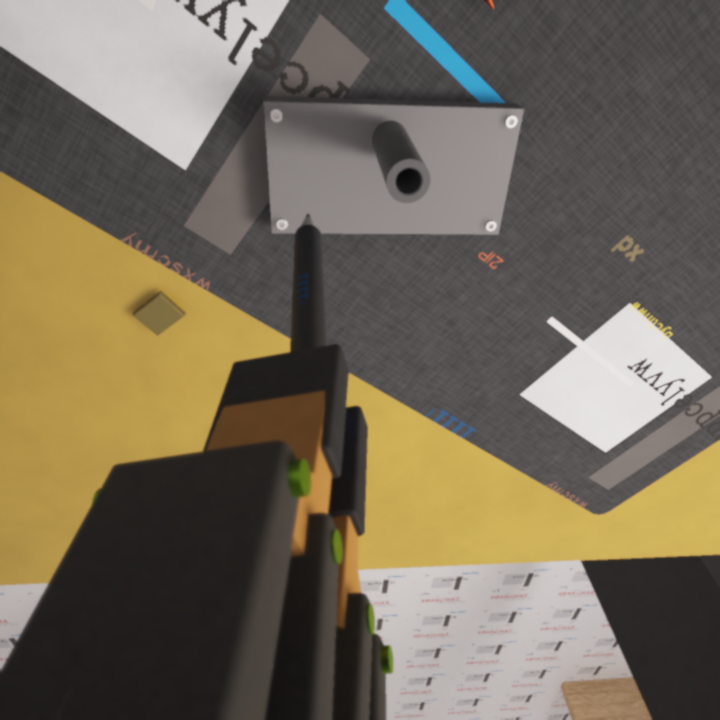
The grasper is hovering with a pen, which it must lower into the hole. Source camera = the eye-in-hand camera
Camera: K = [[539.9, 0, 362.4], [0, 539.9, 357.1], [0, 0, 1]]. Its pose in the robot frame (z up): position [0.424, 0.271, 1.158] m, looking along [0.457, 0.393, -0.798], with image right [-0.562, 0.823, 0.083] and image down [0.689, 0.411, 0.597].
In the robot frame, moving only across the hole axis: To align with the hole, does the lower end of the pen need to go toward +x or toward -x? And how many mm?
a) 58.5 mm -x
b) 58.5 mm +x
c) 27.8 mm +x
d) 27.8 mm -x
d

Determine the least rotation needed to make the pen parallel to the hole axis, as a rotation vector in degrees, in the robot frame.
[0, 0, 0]

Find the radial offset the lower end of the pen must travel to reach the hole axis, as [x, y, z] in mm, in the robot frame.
[-27.8, 28.2, 0.0]

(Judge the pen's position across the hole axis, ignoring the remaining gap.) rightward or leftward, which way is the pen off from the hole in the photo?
leftward

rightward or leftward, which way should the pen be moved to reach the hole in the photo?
rightward

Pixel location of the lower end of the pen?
[308, 214]

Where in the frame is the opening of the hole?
[408, 181]

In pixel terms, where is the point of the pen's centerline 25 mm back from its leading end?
[308, 243]

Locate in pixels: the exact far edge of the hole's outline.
[410, 194]

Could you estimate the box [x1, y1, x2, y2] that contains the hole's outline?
[395, 168, 421, 194]

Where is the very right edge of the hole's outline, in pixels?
[421, 178]

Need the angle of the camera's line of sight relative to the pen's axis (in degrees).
22

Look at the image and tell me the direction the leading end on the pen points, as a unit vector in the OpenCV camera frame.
[-0.08, -0.60, 0.80]

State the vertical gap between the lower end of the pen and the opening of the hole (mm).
12.2

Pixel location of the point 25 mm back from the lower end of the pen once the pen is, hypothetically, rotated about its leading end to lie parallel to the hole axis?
[308, 243]

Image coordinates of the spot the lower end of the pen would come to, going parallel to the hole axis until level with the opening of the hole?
[308, 202]

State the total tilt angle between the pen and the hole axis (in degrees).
0
